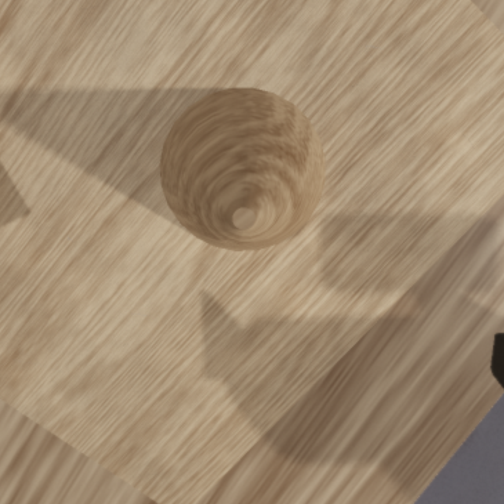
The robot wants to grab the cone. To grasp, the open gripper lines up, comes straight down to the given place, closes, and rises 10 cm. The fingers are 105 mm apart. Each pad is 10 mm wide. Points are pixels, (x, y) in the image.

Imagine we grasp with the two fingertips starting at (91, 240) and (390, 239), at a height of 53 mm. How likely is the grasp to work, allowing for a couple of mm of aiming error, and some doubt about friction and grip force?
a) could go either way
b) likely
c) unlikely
c
